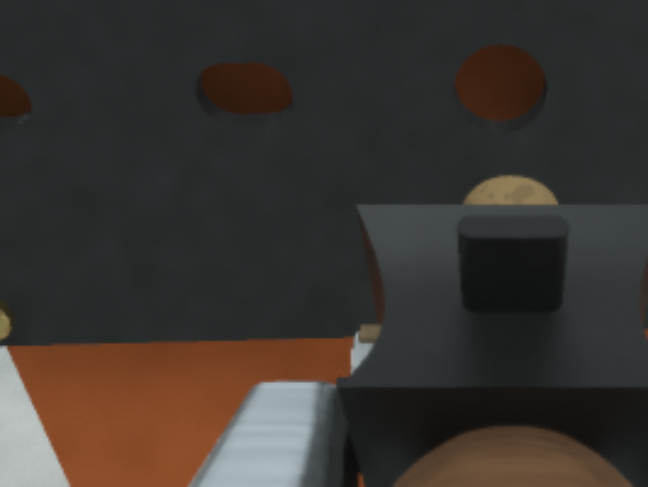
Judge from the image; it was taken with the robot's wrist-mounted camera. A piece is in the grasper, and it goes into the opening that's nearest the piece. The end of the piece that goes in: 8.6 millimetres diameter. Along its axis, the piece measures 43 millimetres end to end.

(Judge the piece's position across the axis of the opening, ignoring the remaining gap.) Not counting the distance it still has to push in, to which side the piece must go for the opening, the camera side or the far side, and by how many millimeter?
To the camera side, 1 mm.
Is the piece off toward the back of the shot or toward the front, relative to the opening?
Toward the back
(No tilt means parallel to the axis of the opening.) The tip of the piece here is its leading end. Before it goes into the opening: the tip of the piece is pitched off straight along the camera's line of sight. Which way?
Toward the lens
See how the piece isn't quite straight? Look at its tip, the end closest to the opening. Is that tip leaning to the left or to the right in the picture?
Right
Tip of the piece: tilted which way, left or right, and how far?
3° to the right
